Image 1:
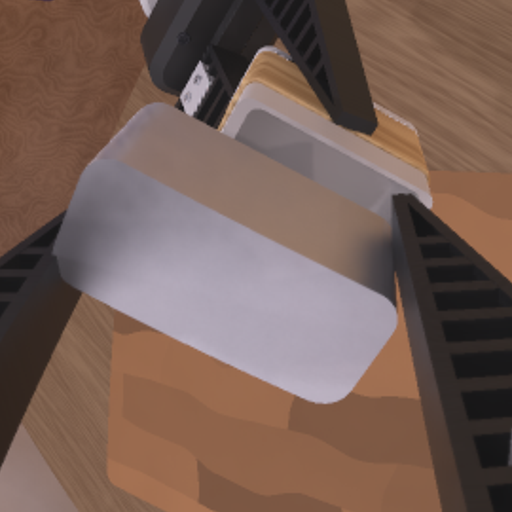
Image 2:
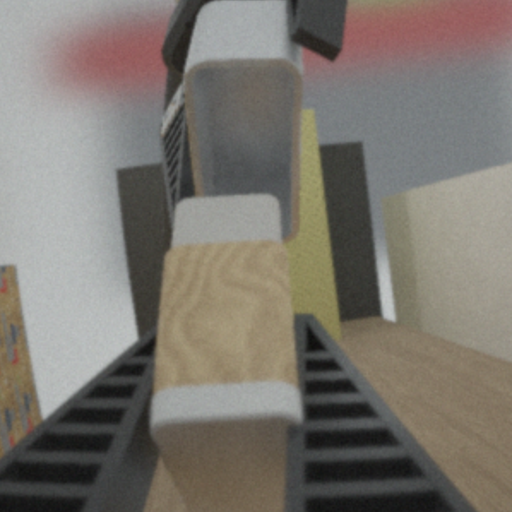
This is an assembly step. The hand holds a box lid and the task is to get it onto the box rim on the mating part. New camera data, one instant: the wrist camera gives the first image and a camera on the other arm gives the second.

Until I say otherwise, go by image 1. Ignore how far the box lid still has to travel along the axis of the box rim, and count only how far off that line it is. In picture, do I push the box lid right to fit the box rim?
Yes
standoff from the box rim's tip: 28.0 mm
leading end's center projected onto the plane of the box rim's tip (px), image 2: [246, 237]
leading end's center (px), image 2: [246, 162]

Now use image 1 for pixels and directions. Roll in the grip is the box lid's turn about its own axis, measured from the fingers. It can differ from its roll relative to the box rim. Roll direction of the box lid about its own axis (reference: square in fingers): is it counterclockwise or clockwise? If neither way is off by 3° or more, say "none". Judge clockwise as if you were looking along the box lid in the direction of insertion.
clockwise

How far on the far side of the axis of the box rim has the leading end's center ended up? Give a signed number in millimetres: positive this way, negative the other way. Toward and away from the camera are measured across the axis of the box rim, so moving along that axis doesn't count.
-2.1

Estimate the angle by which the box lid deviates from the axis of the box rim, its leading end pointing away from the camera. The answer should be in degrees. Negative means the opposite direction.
-1

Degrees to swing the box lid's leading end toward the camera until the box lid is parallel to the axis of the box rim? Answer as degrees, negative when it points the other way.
-1

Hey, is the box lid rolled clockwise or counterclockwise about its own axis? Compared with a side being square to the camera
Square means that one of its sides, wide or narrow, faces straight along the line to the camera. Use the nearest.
clockwise
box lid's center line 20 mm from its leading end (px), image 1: [231, 258]
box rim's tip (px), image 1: [320, 183]
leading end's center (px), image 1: [247, 213]
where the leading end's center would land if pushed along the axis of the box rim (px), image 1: [260, 166]
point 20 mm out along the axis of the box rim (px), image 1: [319, 217]
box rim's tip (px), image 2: [235, 285]
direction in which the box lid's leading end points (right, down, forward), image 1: [-0.03, -0.40, 0.92]
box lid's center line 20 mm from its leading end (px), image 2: [248, 118]

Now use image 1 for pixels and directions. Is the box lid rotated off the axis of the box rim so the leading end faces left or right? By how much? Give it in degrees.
2° right

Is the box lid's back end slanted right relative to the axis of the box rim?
no
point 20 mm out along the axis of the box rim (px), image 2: [236, 229]
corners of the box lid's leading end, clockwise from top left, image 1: [146, 91], [403, 227], [340, 321], [99, 199]
